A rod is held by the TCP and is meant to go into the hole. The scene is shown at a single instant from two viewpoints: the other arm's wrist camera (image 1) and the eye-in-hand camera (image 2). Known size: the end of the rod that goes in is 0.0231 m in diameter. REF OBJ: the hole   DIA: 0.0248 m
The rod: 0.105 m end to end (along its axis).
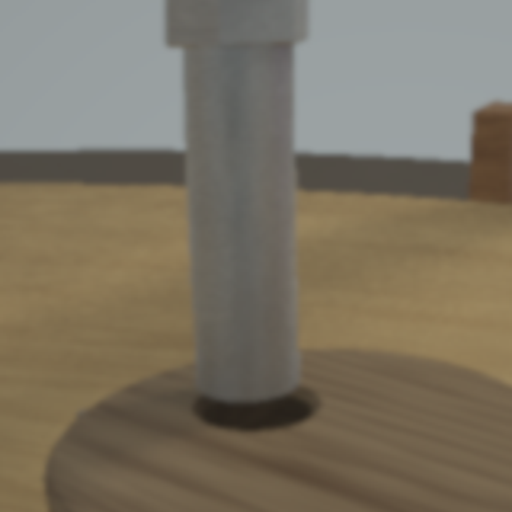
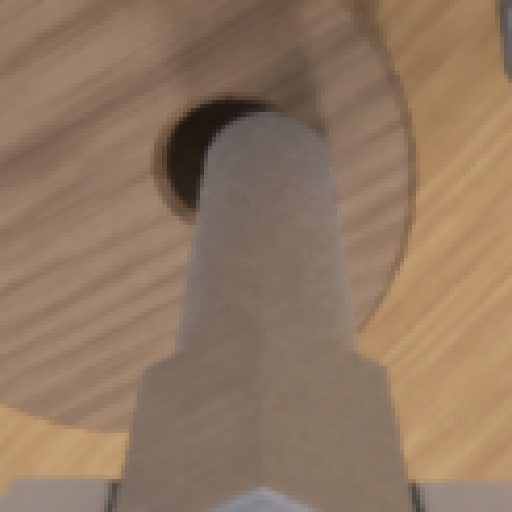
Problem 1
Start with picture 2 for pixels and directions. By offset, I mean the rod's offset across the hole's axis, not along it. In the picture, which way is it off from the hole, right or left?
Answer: right
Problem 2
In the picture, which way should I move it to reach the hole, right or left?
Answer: left
